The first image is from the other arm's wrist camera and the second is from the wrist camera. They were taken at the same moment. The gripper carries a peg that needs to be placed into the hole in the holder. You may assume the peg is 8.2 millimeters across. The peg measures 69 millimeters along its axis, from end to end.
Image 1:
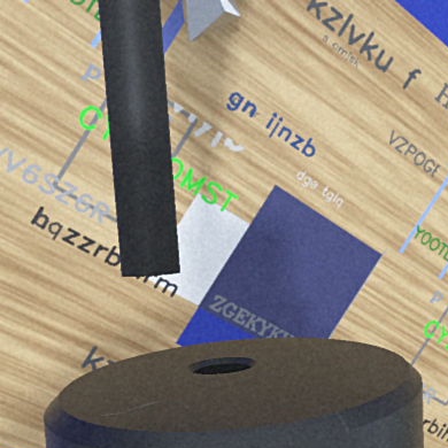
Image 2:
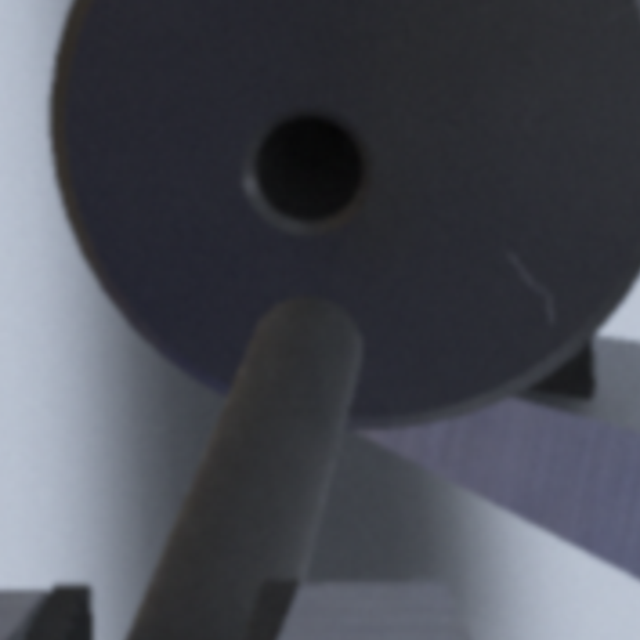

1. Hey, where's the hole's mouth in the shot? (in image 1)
x=222, y=365
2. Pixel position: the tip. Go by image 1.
x=151, y=274
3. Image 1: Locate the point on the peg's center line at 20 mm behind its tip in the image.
x=140, y=137
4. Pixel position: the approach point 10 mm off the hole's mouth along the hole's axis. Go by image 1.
x=218, y=302
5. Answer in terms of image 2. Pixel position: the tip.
x=307, y=349
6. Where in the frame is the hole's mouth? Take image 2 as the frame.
x=307, y=171
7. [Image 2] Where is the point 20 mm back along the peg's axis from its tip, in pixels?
x=265, y=474
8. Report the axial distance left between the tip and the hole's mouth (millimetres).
15.0 mm
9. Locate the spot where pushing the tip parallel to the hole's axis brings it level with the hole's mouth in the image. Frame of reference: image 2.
x=328, y=281
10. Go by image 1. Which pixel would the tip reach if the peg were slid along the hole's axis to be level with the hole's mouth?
x=158, y=372
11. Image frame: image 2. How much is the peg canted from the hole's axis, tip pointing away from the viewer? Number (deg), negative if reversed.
-1.0
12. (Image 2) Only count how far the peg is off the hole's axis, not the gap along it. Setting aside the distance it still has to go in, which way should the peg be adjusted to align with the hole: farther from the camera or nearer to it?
Nearer
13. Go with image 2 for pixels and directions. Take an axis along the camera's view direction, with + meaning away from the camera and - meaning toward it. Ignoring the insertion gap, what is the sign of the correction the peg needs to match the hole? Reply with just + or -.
-
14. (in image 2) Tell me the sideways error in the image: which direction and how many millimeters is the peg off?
Right, 4.7 mm
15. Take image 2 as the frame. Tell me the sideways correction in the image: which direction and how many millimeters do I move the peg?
Left, 4.7 mm
